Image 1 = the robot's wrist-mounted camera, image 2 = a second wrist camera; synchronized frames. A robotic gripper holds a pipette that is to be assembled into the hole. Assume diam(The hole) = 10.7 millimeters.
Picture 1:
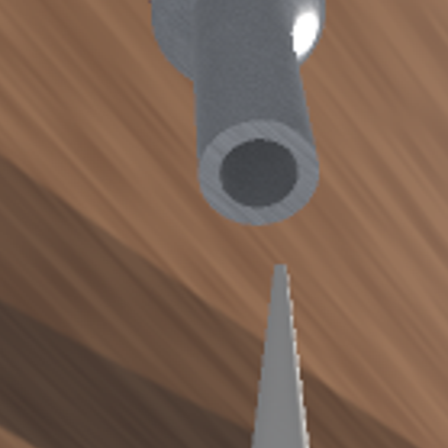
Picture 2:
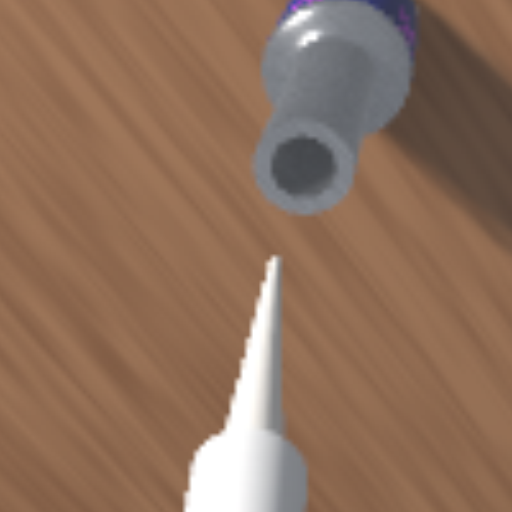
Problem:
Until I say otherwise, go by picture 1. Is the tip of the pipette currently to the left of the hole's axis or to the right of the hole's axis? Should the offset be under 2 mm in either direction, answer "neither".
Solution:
neither
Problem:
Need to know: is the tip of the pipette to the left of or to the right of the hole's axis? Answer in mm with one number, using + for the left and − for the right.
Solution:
-1.1
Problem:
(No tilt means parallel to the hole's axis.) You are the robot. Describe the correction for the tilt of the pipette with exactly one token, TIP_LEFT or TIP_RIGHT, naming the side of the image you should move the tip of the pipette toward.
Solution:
TIP_LEFT
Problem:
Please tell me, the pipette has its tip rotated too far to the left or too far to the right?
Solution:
Too far to the right.
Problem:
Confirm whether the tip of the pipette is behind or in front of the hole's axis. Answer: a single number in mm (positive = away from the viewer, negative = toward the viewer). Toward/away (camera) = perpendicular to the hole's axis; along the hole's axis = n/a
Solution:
-3.4
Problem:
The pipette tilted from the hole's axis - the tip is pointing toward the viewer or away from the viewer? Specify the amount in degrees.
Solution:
3.0° away
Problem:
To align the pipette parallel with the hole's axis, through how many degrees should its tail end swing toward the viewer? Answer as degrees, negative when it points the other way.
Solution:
-3.0
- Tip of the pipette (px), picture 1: (280, 268)
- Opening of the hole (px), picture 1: (258, 173)
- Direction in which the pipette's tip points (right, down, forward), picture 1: [0.00, -0.50, 0.87]
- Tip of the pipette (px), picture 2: (275, 261)
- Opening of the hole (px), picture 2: (303, 167)
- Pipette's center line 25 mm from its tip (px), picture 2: (264, 353)
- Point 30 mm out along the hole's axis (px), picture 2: (277, 244)
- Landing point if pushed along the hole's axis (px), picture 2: (299, 187)
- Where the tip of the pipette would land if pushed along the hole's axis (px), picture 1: (264, 150)
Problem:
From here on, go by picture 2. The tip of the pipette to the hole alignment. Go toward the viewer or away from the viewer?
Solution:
Toward
